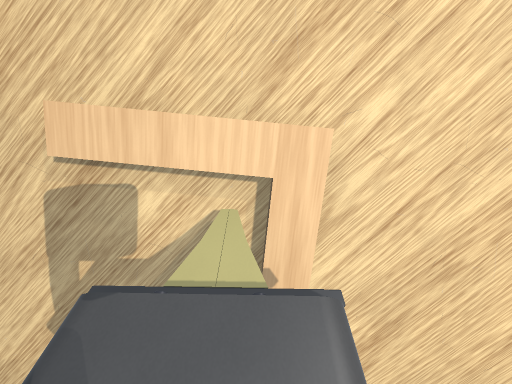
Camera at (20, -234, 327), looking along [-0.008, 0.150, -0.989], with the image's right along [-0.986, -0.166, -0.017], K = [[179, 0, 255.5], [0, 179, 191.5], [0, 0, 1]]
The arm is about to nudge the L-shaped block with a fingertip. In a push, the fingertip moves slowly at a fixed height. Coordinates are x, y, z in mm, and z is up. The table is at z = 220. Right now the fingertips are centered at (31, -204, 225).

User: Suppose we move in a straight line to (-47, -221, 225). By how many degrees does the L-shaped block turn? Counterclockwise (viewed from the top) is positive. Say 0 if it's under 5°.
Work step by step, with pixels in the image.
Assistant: The push goes from (230, 213) to (369, 207).
In the image, it goes mostly right.
The center of mass is at (232, 198).
The push's line passes below the center of mass.
Pushing right, below the center of mass, turns it counterclockwise.
Answer: 16

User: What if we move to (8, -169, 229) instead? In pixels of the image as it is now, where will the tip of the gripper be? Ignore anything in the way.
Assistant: (259, 277)

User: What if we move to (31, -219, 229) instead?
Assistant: (233, 188)
